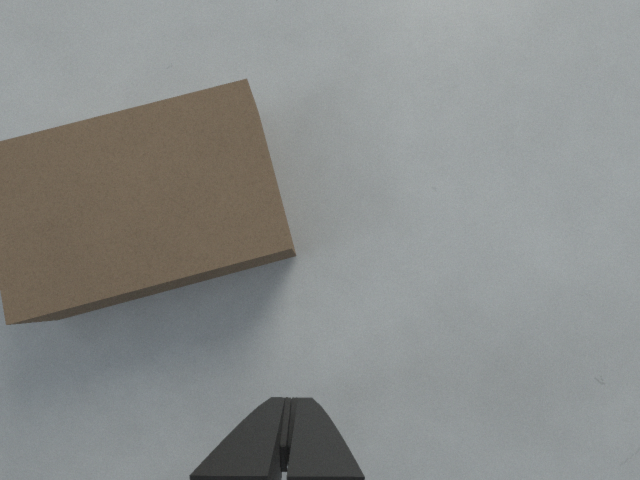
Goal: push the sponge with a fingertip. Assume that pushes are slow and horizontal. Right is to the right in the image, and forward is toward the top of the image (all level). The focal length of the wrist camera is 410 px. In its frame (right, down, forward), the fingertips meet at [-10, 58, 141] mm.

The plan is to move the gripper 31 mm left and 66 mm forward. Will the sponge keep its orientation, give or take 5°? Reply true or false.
false

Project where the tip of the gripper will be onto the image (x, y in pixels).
[209, 219]

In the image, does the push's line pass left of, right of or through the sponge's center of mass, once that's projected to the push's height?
Right of it

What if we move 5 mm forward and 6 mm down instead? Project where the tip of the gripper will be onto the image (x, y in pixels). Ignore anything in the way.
[293, 391]

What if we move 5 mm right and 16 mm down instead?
[308, 397]

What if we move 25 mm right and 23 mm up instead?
[373, 430]
